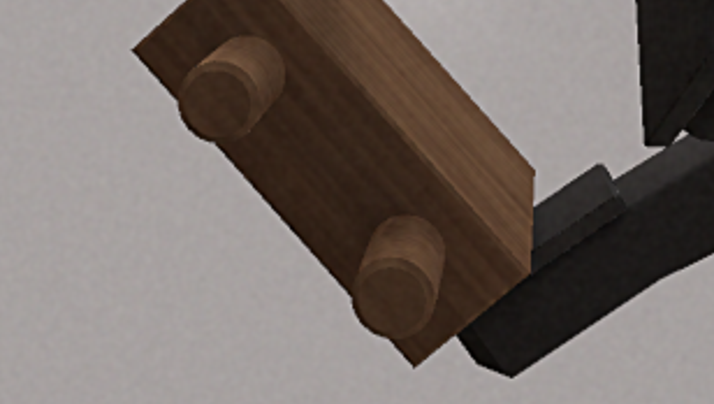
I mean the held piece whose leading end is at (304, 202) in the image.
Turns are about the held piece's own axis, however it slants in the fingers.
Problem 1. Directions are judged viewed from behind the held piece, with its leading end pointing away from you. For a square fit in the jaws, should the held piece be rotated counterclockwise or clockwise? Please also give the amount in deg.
counterclockwise, 6.5°
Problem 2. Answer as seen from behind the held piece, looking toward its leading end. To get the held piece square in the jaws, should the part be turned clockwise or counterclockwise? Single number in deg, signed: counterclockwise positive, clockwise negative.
6.5
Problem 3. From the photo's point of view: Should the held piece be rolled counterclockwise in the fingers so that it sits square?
no
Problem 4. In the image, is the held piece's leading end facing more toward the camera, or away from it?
toward
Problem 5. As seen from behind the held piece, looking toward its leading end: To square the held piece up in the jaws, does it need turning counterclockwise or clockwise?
counterclockwise
